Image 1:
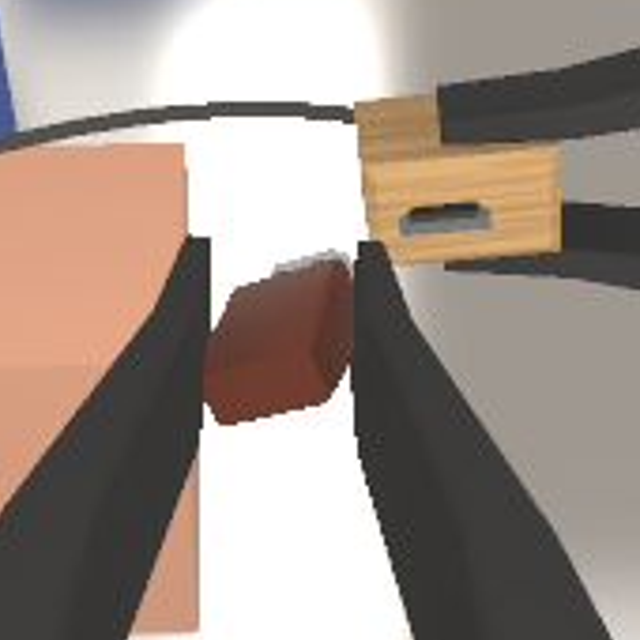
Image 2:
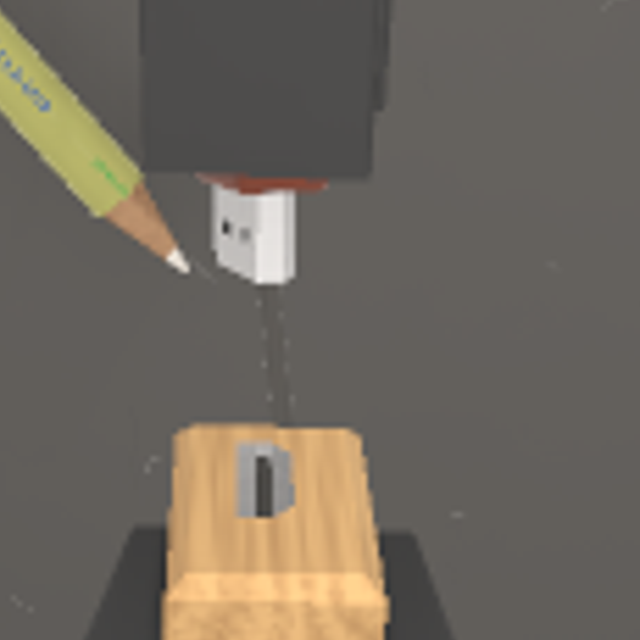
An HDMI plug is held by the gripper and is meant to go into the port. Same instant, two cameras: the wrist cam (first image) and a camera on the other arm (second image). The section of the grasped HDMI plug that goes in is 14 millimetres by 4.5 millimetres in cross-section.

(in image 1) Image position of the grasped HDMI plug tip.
(308, 268)
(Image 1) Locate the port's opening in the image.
(445, 218)
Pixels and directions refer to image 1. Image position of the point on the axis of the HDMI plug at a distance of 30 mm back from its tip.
(266, 378)
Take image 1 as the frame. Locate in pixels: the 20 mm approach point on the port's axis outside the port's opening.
(463, 276)
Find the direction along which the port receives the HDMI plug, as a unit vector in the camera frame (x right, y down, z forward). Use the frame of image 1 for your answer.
[0.08, -0.39, 0.92]
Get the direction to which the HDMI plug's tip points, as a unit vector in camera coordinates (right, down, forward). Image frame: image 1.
[0.27, -0.41, 0.87]
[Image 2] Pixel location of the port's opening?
(265, 478)
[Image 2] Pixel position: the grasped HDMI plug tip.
(256, 272)
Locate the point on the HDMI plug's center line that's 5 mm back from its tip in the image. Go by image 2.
(256, 222)
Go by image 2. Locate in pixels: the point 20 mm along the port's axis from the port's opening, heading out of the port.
(269, 274)
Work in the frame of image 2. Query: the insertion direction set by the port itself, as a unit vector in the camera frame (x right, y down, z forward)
[0.01, 0.88, 0.48]
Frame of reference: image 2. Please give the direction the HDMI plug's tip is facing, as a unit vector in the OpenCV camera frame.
[0.01, 0.96, 0.30]
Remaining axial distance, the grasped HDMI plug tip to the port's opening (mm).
11.8 mm
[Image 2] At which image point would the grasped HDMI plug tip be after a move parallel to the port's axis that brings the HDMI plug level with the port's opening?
(254, 377)
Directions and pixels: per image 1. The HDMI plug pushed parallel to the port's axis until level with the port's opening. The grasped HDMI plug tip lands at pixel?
(308, 235)
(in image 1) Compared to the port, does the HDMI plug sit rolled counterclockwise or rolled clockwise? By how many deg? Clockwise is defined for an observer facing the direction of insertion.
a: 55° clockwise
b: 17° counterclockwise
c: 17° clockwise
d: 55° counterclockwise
b
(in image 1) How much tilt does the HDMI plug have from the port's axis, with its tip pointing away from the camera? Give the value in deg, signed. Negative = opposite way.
0
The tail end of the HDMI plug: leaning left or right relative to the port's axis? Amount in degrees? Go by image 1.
left, 11°
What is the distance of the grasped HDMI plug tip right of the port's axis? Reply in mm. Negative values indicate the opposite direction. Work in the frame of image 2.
-1.2
